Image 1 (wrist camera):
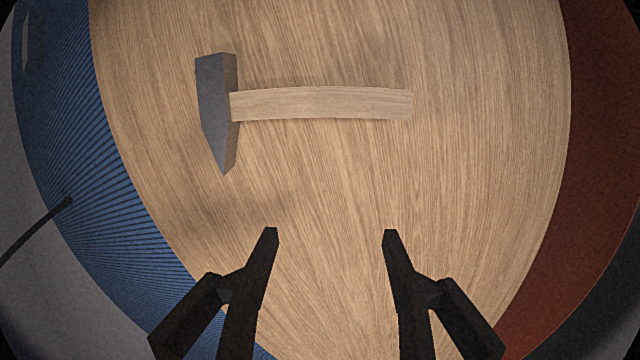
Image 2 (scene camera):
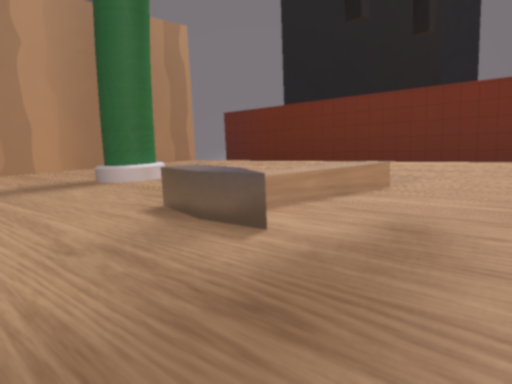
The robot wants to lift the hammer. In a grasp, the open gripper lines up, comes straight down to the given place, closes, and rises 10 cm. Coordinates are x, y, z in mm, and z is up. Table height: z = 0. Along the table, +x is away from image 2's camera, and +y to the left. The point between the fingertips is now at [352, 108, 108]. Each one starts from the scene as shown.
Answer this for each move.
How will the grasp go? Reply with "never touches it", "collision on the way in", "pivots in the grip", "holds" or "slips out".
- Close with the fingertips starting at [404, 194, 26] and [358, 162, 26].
never touches it
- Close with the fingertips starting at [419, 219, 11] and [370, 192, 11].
collision on the way in
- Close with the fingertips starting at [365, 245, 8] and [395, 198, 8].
collision on the way in
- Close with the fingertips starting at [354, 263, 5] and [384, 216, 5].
holds
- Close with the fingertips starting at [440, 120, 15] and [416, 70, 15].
pivots in the grip
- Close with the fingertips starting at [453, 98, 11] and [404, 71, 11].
pivots in the grip
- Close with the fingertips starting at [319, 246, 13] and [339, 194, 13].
holds
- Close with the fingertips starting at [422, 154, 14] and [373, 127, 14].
pivots in the grip
